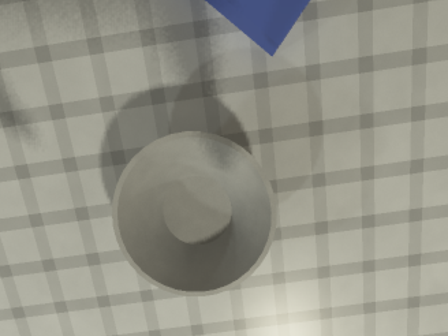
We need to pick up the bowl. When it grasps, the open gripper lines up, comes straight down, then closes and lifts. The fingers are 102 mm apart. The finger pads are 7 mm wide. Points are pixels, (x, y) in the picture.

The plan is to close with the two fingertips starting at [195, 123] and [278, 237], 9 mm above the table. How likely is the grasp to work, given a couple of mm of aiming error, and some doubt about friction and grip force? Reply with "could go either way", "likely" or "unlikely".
could go either way
